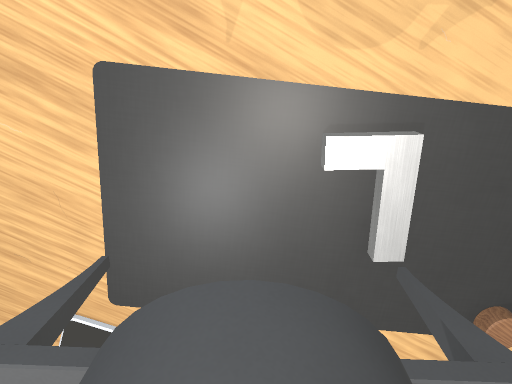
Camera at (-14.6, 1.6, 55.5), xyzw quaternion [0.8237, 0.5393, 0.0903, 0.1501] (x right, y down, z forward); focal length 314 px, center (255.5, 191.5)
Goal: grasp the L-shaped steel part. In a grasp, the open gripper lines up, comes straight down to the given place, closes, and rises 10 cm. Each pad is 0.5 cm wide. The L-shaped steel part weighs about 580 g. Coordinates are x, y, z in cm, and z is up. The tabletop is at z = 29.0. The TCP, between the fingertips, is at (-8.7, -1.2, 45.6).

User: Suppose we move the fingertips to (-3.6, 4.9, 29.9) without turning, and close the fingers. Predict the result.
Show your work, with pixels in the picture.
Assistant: Open fingertips: (284, 182) and (407, 187)
Their height above the table: 0.9 cm
Way in: a finger hits the L-shaped steel part at (412, 188).
Answer: A finger hits the L-shaped steel part on the way in.

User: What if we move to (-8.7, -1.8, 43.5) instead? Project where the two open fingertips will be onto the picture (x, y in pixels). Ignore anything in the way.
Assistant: (120, 238) and (364, 247)

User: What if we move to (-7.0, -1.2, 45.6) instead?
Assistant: (132, 296) and (409, 306)

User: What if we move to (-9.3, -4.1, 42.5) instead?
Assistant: (80, 235) and (307, 244)

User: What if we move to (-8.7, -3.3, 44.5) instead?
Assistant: (77, 263) and (337, 272)
